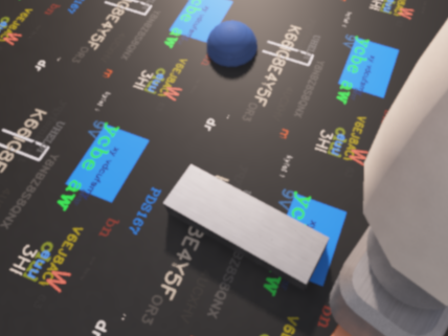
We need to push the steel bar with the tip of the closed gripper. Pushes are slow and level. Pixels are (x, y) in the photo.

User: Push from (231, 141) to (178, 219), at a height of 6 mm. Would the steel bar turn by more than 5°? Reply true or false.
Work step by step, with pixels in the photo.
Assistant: In the photo, it goes mostly down.
The center of mass is at (245, 224).
The push's line passes left of the center of mass.
Pushing down, left of the center of mass, turns it counterclockwise.
Answer: true
